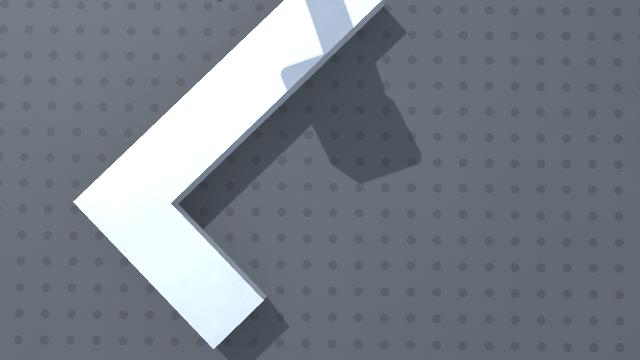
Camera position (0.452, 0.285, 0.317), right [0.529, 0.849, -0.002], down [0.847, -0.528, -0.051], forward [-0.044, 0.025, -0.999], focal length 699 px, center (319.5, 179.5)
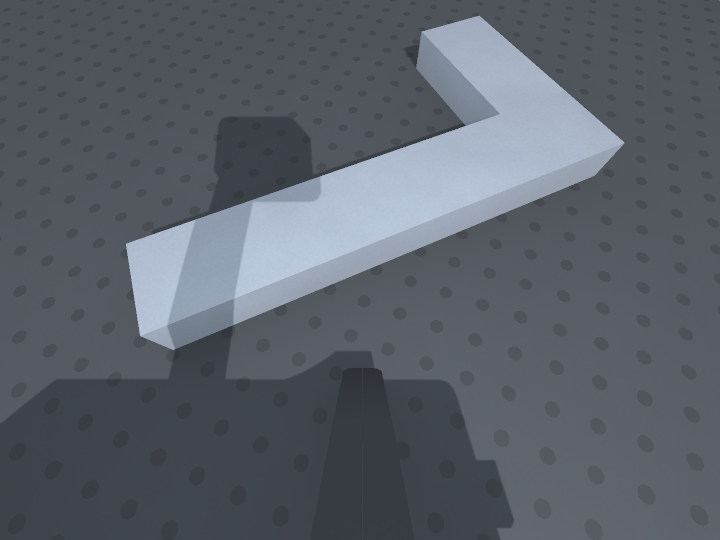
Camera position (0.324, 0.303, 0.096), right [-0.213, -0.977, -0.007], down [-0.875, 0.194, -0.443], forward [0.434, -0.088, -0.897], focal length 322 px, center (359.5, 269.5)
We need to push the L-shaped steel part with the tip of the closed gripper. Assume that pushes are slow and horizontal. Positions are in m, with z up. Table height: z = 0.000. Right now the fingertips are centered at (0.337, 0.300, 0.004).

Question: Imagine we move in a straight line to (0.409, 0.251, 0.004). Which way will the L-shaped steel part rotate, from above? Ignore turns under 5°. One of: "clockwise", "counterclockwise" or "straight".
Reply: straight

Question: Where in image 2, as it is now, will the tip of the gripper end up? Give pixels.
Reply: (447, 154)
